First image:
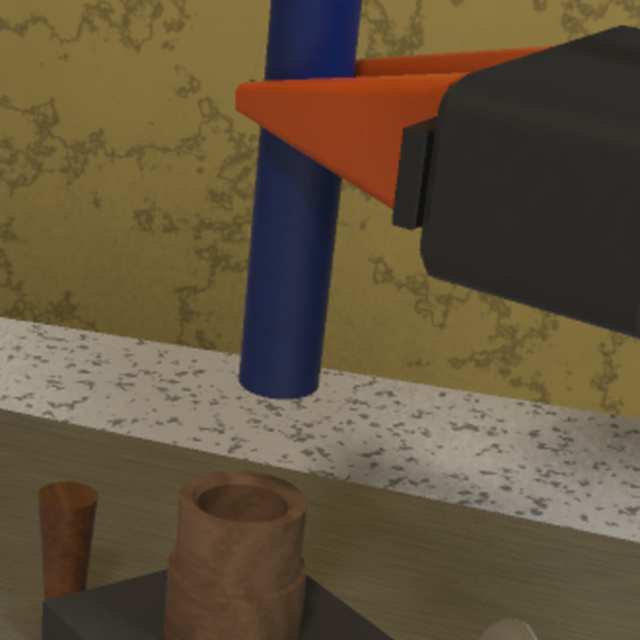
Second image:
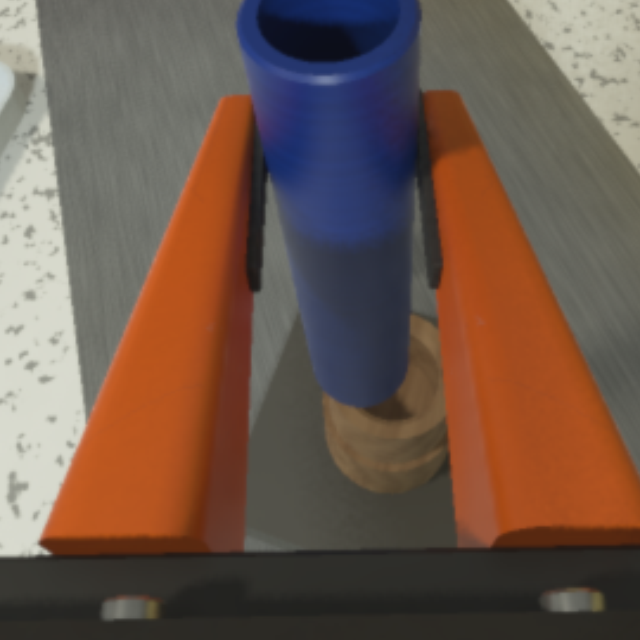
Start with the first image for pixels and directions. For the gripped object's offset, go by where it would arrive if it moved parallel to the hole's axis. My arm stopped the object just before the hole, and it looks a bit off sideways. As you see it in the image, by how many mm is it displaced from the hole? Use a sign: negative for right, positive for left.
-6.8 mm
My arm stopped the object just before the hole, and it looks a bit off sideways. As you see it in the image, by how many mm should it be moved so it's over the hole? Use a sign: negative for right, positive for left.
+6.8 mm
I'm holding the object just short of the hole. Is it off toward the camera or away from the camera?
It's off toward the camera.
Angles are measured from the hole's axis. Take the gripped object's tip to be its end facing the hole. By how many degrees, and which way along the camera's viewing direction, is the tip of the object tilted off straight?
3° away from the camera
